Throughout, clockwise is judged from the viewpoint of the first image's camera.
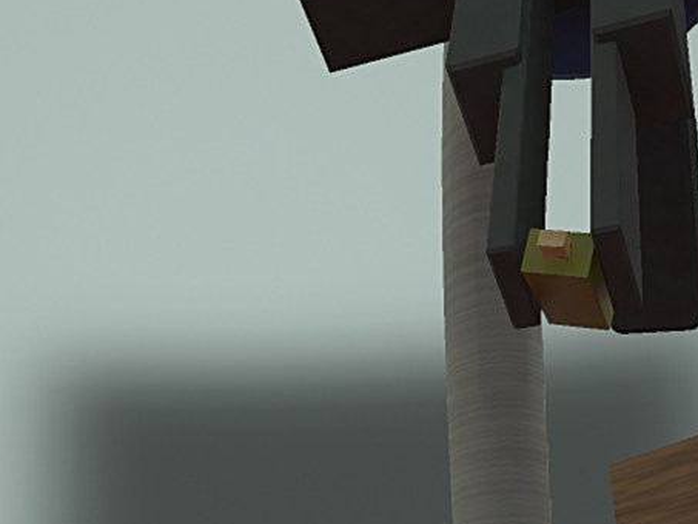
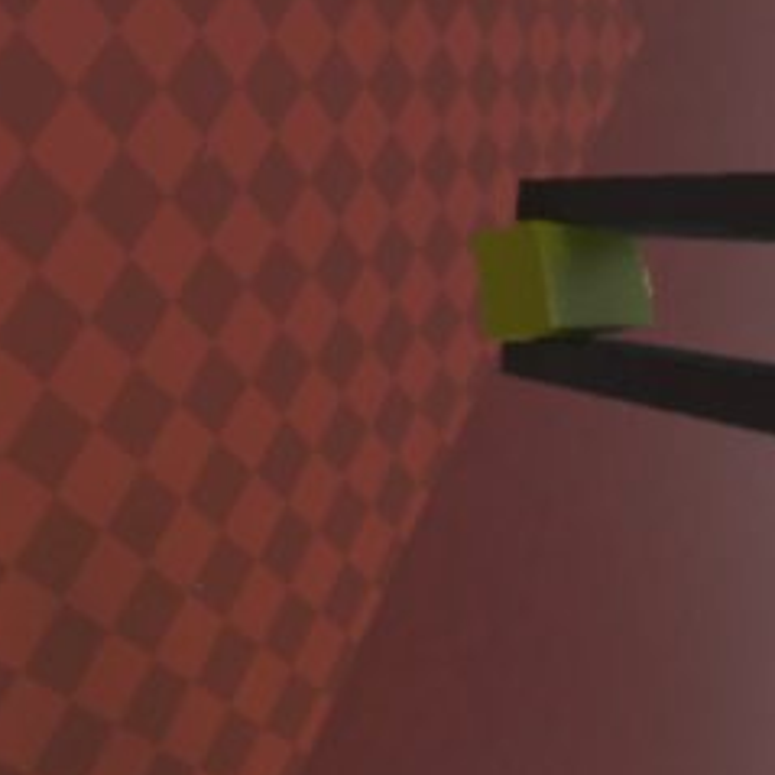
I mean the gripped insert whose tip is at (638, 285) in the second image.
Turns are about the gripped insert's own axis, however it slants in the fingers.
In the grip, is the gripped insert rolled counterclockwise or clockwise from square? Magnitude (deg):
16° clockwise

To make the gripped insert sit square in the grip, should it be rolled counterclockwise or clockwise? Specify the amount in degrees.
16° counterclockwise
